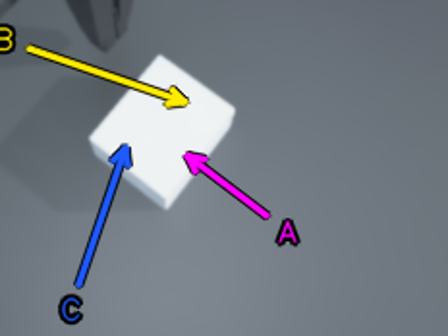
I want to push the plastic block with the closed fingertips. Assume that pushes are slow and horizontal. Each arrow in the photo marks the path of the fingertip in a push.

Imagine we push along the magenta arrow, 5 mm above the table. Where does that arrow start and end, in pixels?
From (266, 215) to (187, 156)

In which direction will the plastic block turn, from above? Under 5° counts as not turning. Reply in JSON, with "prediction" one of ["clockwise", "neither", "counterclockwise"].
{"prediction": "neither"}
